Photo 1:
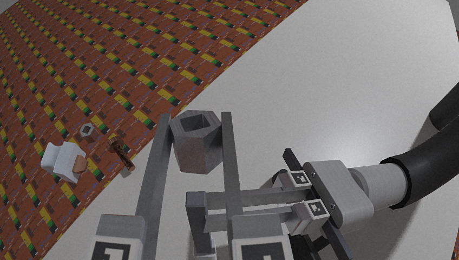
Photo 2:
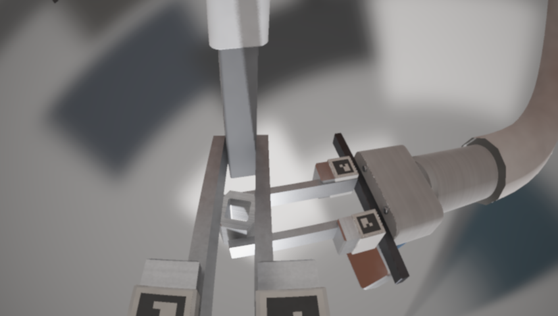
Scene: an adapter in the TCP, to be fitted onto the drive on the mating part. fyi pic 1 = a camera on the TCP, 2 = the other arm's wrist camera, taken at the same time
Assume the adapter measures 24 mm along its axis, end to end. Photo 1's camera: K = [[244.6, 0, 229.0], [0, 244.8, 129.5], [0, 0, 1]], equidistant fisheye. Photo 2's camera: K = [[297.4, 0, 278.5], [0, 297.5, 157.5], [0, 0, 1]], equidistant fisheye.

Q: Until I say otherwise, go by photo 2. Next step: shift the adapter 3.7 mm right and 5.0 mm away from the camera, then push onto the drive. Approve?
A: Not yet. Roll the adapter 19° clockwise, as seen from its tail end. Then make that move, and push it straight on.
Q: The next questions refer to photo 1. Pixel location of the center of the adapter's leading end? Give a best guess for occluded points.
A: [198, 158]
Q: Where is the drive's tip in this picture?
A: [195, 198]
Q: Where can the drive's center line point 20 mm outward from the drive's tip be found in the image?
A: [192, 176]
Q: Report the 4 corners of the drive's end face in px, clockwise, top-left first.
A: [187, 191], [204, 191], [204, 204], [186, 205]
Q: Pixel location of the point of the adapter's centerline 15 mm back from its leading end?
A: [196, 136]
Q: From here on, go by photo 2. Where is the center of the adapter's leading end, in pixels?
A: [237, 209]
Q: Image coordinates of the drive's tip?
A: [241, 167]
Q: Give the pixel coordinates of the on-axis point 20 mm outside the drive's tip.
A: [243, 191]
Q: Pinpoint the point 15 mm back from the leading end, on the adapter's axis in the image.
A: [238, 222]
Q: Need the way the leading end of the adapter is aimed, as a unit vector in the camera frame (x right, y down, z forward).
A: [0.09, -0.65, -0.75]
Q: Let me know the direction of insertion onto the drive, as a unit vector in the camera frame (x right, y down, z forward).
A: [0.06, -0.66, -0.75]
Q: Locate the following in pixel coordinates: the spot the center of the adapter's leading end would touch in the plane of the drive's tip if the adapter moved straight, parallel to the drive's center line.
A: [234, 176]
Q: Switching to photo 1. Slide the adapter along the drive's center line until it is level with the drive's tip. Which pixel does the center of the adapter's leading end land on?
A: [203, 192]
